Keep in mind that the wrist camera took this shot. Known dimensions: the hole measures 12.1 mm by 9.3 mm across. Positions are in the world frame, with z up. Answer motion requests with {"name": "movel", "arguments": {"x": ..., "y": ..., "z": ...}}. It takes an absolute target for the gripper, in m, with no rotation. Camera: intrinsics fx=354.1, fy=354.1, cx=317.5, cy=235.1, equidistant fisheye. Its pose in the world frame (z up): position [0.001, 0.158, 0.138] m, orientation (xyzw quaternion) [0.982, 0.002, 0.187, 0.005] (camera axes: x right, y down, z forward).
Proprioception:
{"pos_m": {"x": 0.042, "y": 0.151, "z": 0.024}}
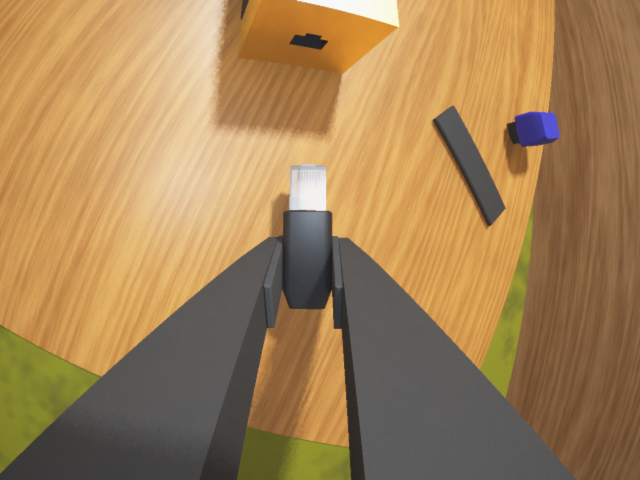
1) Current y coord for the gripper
0.151
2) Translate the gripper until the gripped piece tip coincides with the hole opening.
{"name": "movel", "arguments": {"x": 0.039, "y": 0.195, "z": 0.030}}
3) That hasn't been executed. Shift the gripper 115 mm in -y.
{"name": "movel", "arguments": {"x": 0.042, "y": 0.036, "z": 0.024}}
